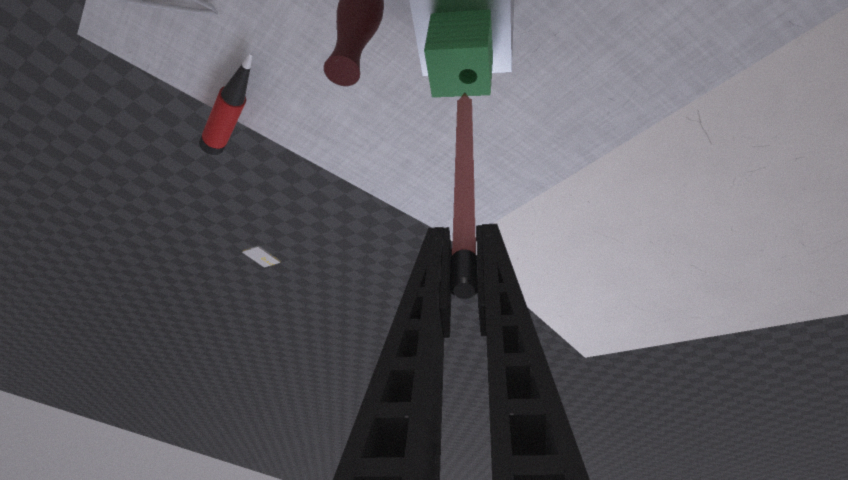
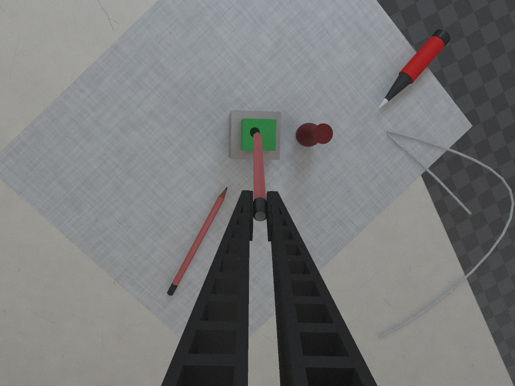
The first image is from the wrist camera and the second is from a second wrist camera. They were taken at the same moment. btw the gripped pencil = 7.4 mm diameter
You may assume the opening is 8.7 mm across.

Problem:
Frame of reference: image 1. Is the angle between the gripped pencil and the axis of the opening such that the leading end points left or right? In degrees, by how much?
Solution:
2° left
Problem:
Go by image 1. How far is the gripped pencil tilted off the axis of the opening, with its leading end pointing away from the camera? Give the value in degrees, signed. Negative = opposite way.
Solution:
+20
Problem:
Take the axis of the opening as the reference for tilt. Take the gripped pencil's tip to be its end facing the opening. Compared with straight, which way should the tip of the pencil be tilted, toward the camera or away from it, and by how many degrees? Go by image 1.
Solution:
Toward the camera, 20°
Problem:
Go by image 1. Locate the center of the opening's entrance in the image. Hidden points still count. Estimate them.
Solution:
[468, 76]
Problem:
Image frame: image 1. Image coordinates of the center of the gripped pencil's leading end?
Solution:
[464, 93]
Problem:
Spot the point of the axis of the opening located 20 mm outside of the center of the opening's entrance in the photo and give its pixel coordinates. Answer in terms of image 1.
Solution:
[464, 105]
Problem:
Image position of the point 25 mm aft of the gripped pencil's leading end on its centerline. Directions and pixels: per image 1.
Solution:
[464, 115]
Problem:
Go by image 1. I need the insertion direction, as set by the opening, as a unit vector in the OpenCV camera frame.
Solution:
[0.11, -0.82, 0.57]
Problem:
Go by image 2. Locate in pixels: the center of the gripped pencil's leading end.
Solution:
[257, 132]
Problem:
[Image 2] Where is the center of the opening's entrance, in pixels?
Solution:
[254, 132]
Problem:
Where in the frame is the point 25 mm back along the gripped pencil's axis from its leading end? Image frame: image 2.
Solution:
[257, 141]
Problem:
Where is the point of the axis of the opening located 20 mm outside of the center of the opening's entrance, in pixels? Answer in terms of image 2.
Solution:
[257, 131]
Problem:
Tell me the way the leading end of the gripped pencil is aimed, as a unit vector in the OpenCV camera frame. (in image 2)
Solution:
[-0.01, -0.45, 0.89]
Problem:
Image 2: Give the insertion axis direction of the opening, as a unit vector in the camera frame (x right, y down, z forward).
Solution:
[-0.12, -0.14, 0.98]
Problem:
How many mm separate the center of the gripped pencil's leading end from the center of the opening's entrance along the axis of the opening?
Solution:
11.6 mm
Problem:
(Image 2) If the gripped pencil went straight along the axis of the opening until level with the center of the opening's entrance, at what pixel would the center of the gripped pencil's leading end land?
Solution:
[255, 132]
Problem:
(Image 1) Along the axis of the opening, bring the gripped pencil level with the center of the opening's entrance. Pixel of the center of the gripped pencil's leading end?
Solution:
[466, 76]
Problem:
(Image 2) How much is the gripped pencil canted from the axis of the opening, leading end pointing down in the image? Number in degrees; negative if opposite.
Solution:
-19
